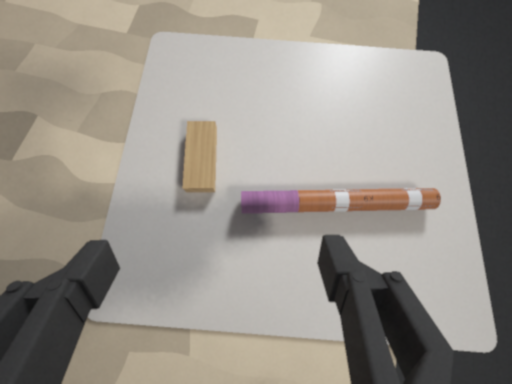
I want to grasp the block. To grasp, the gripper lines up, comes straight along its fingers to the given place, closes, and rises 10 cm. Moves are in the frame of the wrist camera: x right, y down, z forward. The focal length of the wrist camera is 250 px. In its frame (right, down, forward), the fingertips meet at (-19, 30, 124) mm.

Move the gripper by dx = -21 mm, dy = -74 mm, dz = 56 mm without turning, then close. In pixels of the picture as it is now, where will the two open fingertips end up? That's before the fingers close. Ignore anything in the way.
(130, 131) and (271, 130)

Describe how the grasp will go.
The fingers miss it, and close on air.
